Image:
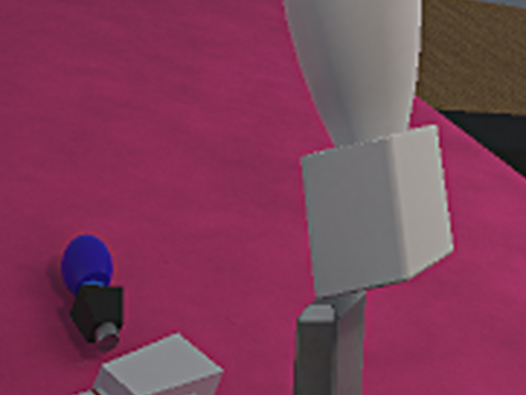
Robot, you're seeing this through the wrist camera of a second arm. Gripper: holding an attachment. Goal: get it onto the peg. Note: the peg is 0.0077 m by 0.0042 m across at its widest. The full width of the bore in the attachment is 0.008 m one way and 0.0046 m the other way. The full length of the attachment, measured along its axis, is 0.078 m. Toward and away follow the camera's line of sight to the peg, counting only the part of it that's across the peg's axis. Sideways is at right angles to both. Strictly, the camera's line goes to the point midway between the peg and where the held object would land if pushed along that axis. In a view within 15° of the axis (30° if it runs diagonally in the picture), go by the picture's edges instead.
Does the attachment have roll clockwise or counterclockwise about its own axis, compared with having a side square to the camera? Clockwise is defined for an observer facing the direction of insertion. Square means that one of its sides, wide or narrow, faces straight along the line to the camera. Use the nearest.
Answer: Clockwise
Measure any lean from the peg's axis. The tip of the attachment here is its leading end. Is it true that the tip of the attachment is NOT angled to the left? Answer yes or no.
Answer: yes
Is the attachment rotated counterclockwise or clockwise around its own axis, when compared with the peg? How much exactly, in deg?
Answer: 4° clockwise
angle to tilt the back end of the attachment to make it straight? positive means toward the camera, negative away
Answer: +10°
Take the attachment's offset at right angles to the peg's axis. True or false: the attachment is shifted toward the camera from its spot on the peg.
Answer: True
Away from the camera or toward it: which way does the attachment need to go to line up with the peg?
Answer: away
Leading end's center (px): (388, 275)
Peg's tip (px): (332, 294)
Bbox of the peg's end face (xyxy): [305, 282, 358, 306]
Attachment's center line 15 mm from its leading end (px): (369, 118)
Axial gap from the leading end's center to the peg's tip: 2.3 mm
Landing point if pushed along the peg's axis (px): (387, 299)
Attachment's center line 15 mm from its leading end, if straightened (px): (395, 116)
